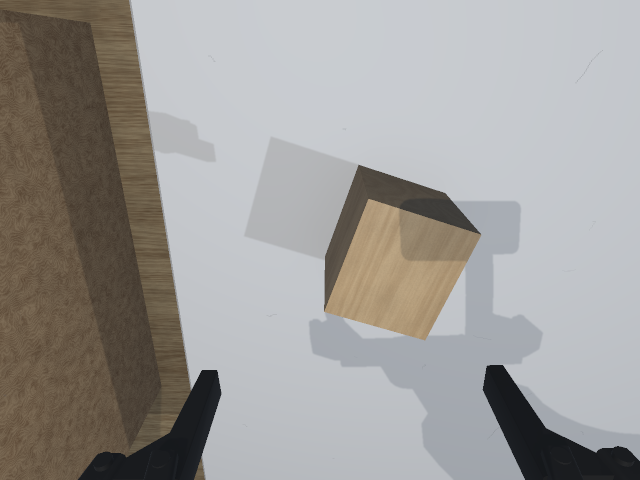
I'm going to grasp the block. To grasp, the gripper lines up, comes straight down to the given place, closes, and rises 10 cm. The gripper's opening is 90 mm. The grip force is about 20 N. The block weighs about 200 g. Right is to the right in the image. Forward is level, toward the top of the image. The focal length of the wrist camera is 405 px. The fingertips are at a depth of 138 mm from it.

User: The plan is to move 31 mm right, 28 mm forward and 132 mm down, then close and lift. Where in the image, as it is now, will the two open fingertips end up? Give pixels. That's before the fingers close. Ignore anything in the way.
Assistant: [317, 189] and [466, 185]

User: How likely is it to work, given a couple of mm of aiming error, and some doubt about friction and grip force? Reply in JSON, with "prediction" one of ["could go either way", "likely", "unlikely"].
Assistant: {"prediction": "unlikely"}
